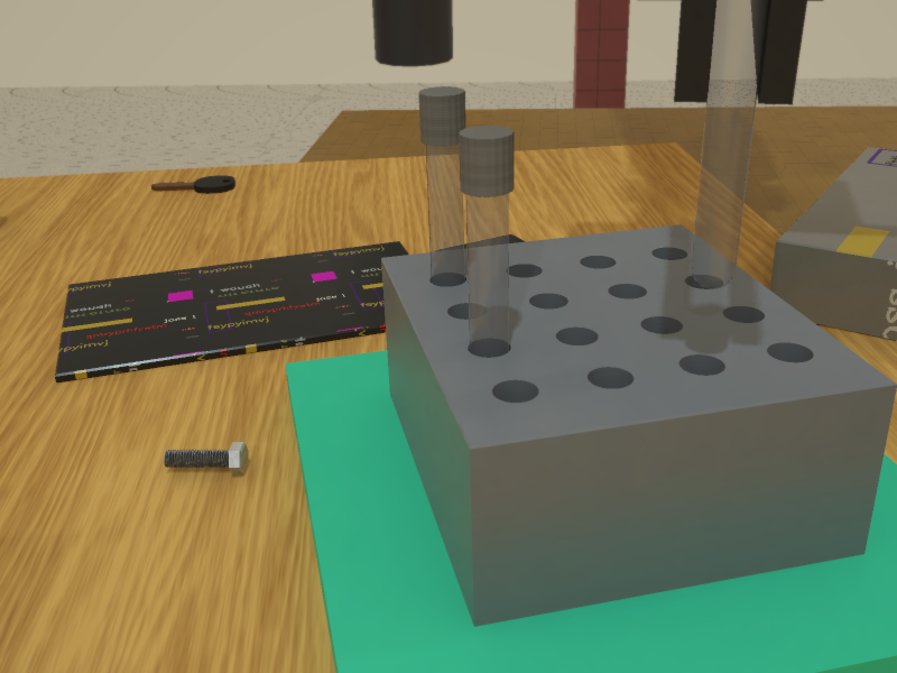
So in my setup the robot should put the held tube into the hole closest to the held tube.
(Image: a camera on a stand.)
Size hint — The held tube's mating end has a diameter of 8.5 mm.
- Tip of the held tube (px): (711, 285)
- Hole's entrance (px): (702, 364)
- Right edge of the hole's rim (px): (725, 367)
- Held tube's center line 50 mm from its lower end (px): (738, 37)
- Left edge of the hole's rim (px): (678, 362)
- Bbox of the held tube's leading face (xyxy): [701, 280, 721, 290]
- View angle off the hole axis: 63 degrees
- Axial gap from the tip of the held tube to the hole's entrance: 16.3 mm
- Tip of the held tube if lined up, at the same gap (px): (708, 291)
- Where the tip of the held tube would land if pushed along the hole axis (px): (704, 357)

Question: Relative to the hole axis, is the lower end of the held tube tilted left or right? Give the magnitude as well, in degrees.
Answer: Left, 1 degree

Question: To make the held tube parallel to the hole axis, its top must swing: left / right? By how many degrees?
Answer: Left, 1 degree

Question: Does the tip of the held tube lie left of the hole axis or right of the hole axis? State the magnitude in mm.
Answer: Right, 0.4 mm

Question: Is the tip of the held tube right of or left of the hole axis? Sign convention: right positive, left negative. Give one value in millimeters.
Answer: +0.4

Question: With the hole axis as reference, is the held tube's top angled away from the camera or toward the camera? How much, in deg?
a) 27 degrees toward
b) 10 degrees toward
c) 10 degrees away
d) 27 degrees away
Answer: b

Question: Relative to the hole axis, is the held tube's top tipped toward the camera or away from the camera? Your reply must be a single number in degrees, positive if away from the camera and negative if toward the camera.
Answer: -10

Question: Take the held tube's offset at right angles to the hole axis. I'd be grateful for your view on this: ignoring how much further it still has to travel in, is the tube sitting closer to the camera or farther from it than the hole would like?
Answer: farther

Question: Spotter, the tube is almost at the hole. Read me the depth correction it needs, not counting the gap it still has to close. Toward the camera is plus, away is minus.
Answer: +3.3 mm
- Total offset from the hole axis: 3.3 mm
